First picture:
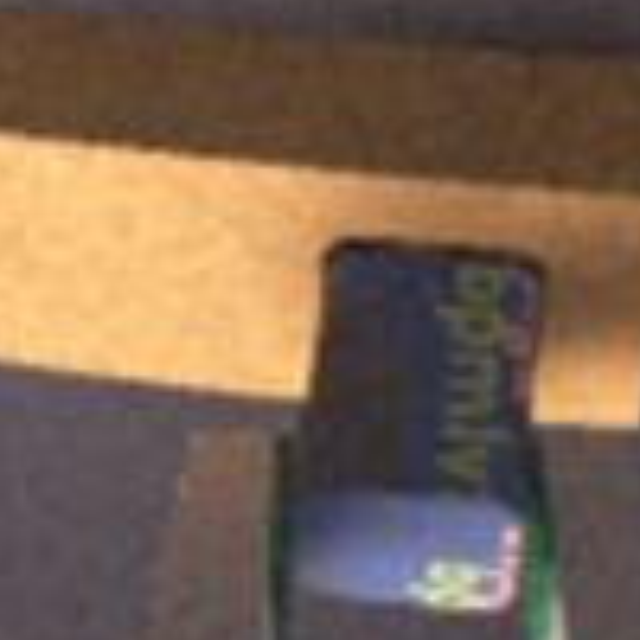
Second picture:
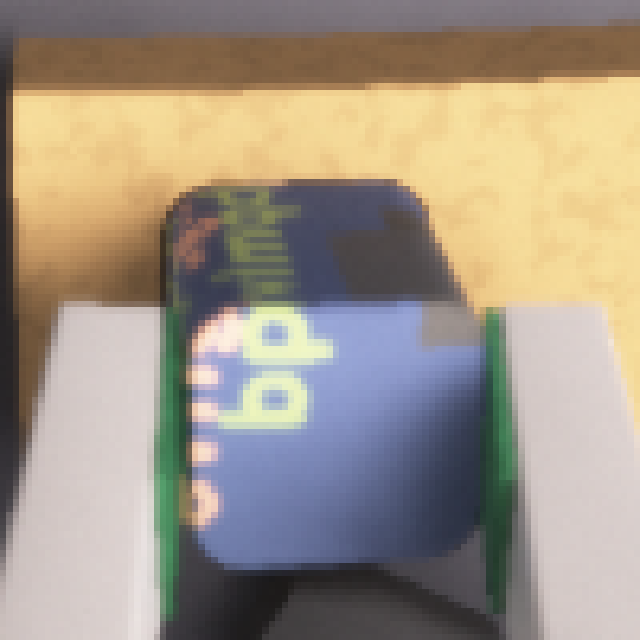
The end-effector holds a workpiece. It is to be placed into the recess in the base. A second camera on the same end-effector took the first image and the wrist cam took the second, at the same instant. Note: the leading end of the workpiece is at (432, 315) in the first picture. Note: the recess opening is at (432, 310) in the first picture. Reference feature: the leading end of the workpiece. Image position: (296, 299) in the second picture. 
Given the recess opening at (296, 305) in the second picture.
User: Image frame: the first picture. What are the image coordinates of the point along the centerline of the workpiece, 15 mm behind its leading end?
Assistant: (416, 445)
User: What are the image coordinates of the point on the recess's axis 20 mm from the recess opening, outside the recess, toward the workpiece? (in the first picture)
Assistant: (411, 486)
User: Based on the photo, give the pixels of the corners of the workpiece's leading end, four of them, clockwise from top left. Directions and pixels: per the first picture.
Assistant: (326, 241), (544, 260), (529, 381), (329, 363)
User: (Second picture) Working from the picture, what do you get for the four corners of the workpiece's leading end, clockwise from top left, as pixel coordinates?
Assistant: (168, 184), (424, 176), (419, 406), (170, 416)
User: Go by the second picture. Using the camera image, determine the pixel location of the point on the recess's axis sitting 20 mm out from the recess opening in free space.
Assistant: (327, 409)
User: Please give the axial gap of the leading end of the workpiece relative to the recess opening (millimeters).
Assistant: 0.2
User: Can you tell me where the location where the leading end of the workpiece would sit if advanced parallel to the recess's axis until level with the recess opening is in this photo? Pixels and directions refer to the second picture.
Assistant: (296, 298)
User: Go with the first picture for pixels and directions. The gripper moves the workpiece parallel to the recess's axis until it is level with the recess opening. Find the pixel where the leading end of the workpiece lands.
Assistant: (432, 313)
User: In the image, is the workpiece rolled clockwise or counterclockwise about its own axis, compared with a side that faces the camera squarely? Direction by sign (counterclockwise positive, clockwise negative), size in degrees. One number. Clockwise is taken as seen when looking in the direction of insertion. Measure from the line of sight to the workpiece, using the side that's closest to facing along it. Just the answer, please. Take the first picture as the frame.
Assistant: 2
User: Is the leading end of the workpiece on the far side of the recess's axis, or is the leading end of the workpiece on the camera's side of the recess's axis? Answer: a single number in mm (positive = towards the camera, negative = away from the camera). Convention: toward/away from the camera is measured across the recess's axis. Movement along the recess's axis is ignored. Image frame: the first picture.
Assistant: -0.6
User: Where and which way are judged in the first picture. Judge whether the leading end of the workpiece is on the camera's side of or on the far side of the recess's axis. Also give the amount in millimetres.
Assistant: 0.6 mm to the far side
